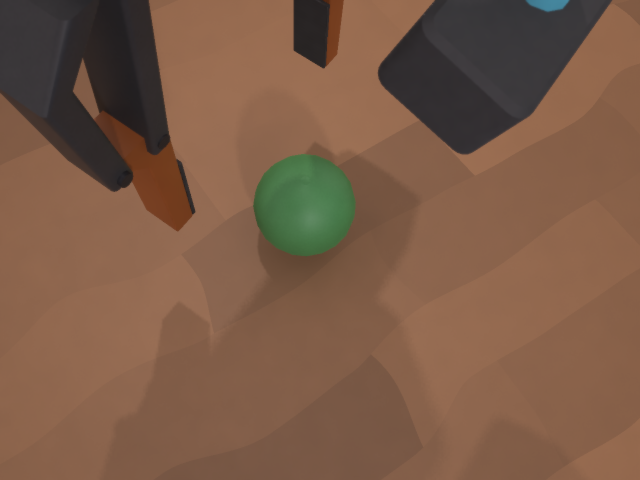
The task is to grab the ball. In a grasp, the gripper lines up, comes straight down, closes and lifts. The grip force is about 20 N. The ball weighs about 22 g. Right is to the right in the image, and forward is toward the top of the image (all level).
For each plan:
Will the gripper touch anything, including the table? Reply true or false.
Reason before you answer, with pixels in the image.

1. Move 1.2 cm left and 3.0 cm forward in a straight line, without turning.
Path of the gripper's tip: (247, 126) to (219, 61)
Height above the table: 5.3 cm to 5.3 cm
Nothing is in the way.
Answer: false
